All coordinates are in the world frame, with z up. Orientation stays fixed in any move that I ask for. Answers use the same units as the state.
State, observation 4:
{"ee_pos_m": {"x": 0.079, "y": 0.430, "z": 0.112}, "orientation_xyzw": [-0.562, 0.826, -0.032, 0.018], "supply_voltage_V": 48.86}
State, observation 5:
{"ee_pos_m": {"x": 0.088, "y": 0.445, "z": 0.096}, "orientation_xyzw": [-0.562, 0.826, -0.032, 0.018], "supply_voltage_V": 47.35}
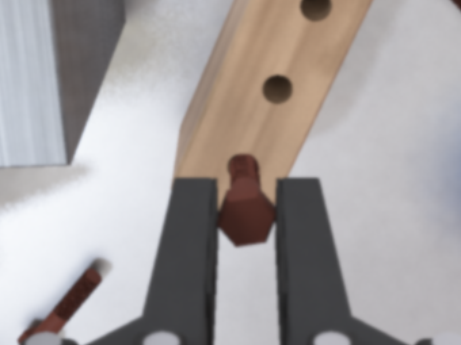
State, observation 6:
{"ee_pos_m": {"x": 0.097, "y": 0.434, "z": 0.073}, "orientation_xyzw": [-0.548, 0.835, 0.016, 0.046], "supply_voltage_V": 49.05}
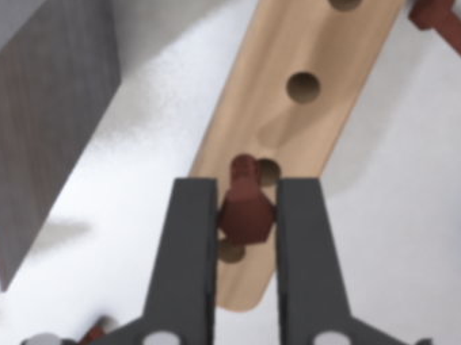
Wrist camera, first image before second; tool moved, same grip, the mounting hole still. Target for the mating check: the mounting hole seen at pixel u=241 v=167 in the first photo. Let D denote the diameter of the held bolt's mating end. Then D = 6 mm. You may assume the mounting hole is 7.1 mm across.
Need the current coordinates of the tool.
{"x": 0.097, "y": 0.434, "z": 0.073}

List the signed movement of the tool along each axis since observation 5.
{"x": 0.009, "y": -0.011, "z": -0.023}

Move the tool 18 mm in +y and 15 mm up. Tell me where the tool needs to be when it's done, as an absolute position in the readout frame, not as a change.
{"x": 0.097, "y": 0.452, "z": 0.088}
